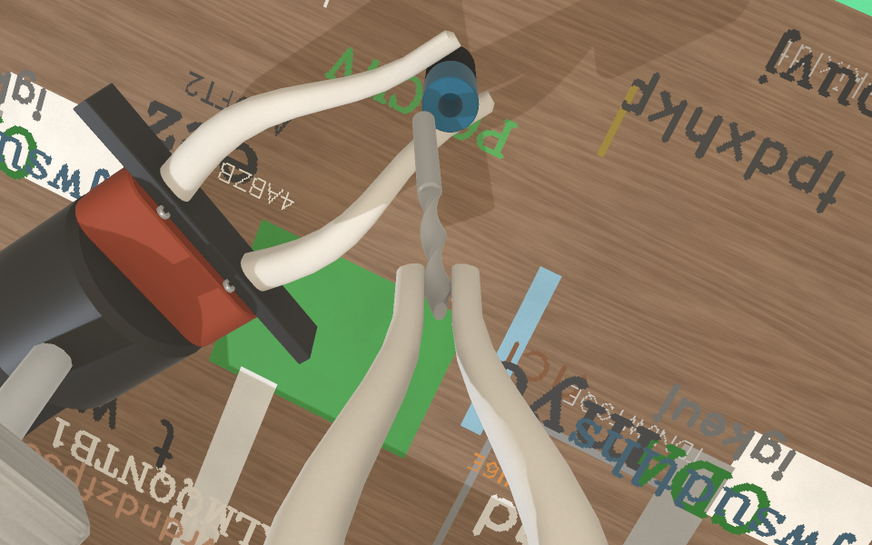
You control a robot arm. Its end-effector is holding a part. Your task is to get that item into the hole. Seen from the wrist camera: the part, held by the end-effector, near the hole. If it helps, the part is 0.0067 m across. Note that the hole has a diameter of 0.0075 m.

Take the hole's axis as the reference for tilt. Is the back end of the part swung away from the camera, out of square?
Yes

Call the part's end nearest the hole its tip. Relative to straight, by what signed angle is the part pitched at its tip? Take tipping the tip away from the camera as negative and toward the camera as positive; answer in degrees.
+18°

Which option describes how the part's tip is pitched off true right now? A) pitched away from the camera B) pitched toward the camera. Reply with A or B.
B

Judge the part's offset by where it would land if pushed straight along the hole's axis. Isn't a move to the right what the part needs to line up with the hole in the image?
Yes

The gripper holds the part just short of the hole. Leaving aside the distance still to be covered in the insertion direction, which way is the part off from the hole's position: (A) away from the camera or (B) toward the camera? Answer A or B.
A

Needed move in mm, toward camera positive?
3 mm

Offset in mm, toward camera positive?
-3 mm

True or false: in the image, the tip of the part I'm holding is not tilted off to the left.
False
